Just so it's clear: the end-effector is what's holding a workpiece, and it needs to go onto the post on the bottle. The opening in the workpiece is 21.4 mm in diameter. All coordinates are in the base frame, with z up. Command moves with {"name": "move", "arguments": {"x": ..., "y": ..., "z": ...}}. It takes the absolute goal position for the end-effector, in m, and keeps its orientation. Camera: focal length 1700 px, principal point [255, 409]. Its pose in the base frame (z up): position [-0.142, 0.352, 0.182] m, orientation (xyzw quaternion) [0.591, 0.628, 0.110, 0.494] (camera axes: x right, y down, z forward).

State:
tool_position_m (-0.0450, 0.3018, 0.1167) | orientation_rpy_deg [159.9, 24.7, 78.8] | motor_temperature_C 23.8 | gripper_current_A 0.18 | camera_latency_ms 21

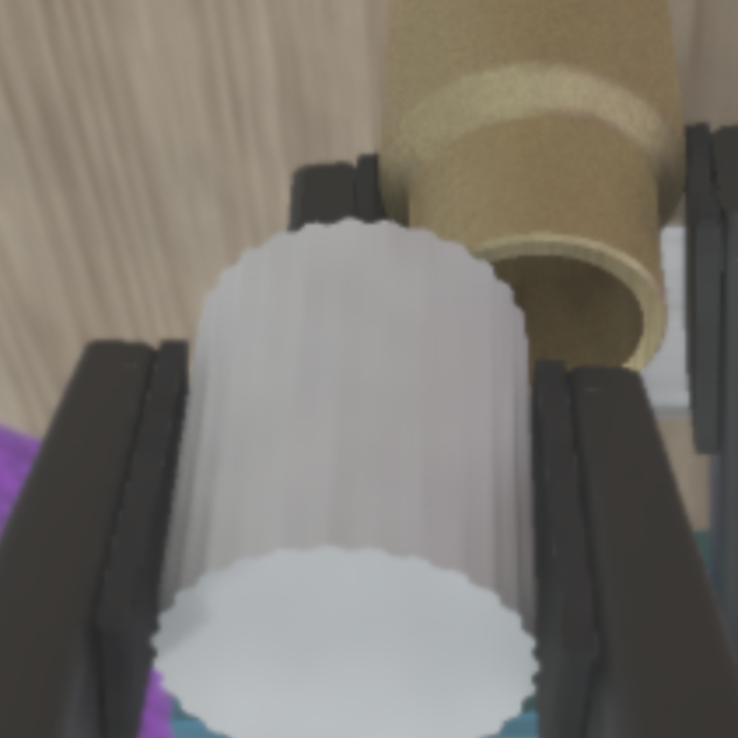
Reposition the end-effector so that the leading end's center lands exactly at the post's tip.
{"name": "move", "arguments": {"x": -0.0444, "y": 0.3134, "z": 0.1103}}

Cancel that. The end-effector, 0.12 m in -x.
{"name": "move", "arguments": {"x": -0.1650, "y": 0.3018, "z": 0.1167}}
